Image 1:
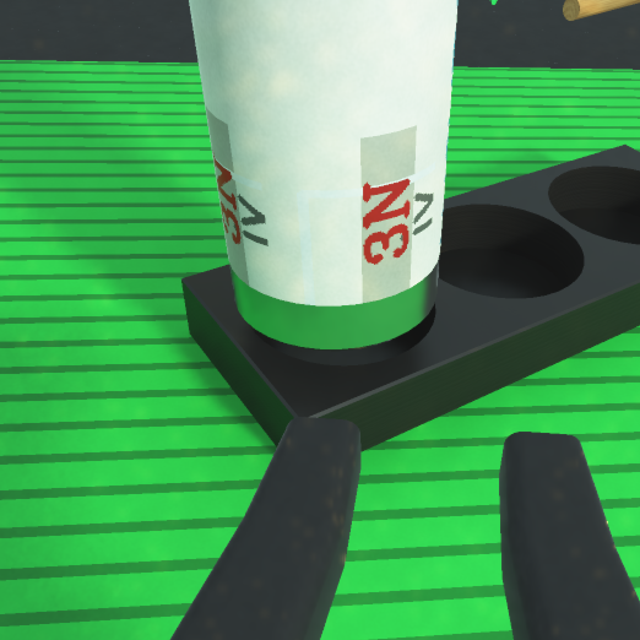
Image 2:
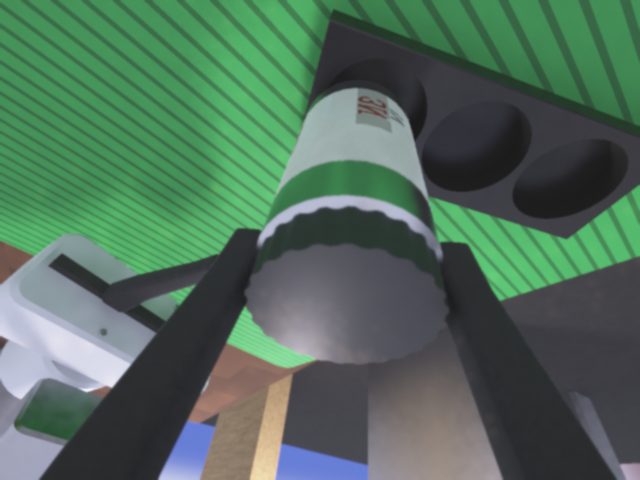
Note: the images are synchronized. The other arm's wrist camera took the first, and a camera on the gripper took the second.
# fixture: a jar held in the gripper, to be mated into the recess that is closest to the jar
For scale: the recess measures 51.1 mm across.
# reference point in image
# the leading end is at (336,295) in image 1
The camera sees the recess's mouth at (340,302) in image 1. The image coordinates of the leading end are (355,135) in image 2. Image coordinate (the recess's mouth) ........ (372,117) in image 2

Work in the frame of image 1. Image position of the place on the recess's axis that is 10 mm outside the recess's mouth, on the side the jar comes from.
(341,270)
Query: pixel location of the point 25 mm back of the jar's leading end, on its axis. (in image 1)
(332,200)
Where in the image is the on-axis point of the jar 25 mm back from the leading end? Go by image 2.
(353,160)
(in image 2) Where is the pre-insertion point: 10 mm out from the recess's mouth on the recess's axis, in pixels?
(372,126)
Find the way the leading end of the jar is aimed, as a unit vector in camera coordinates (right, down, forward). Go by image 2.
[0.11, -0.67, 0.73]
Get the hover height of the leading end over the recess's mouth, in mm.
8.9
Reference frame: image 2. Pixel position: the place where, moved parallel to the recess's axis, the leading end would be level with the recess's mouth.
(355,126)
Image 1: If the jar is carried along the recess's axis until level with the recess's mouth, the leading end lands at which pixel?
(335,323)
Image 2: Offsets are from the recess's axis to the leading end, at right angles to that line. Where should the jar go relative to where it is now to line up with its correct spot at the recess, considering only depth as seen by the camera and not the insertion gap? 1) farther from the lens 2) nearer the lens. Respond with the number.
2
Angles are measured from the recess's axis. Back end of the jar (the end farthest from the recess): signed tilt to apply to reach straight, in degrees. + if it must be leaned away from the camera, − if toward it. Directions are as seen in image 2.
4°
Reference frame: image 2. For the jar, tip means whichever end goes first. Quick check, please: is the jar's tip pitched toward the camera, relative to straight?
No
